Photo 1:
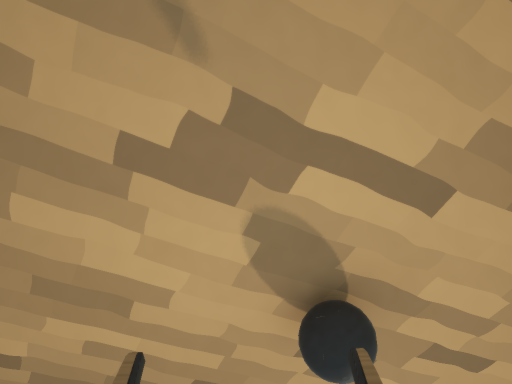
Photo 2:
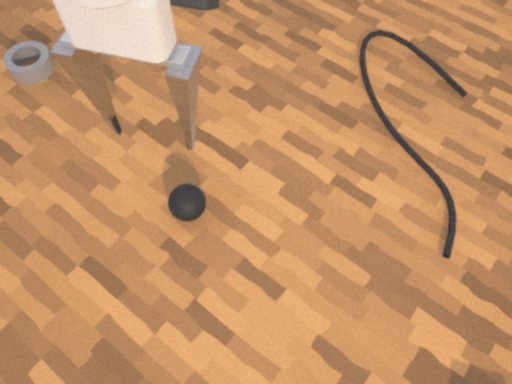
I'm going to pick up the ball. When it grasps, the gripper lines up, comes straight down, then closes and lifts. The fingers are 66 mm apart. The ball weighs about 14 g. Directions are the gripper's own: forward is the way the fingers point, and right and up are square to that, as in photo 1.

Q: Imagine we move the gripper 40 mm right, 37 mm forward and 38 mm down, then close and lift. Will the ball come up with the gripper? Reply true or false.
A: true

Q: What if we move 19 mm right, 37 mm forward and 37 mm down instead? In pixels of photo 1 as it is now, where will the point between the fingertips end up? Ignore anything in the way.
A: (287, 324)

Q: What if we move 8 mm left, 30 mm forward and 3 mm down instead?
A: (227, 288)

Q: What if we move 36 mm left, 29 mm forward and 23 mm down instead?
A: (163, 320)

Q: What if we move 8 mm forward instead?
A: (247, 331)
